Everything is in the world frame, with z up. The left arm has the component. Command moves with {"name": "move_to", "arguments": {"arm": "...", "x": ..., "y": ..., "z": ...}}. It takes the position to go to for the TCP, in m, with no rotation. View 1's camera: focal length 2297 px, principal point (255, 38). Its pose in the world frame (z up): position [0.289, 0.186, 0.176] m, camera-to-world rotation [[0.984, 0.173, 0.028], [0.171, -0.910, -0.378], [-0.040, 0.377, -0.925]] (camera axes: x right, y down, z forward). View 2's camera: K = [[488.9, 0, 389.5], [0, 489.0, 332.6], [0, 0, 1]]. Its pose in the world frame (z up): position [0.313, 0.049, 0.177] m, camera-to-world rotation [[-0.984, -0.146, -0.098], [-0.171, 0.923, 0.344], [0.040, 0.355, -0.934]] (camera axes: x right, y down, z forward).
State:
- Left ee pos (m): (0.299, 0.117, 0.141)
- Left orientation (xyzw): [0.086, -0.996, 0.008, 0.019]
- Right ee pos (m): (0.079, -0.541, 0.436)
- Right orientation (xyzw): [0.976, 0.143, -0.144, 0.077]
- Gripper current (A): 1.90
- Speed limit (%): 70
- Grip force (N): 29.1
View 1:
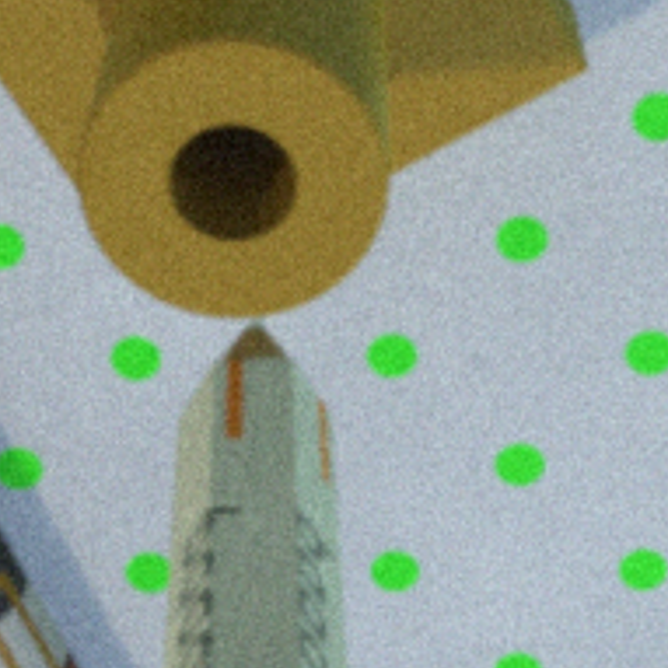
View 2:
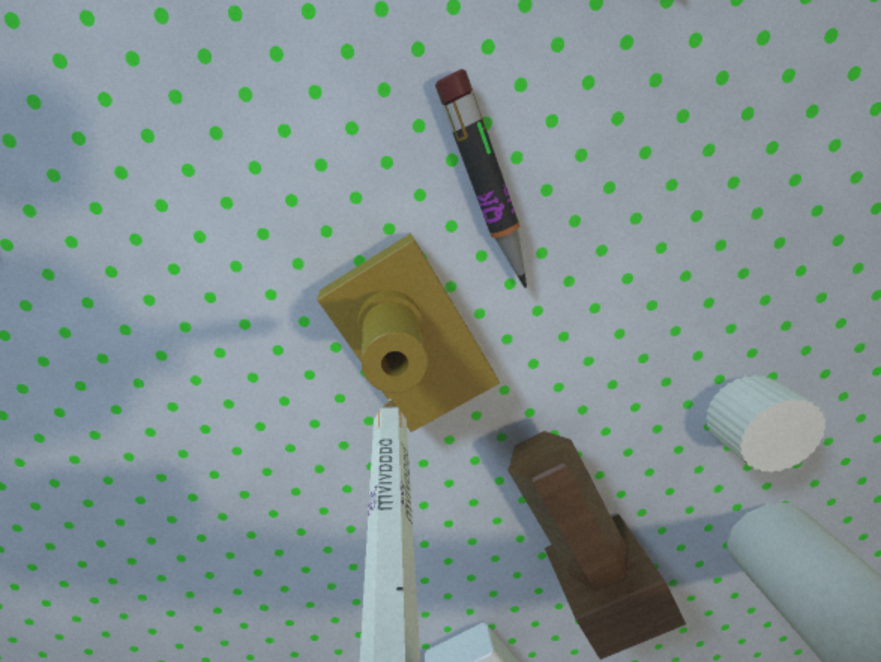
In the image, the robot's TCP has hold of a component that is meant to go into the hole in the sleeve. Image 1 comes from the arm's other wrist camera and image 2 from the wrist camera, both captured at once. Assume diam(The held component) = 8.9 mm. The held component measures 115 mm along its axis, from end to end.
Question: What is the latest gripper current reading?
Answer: 1.90 A
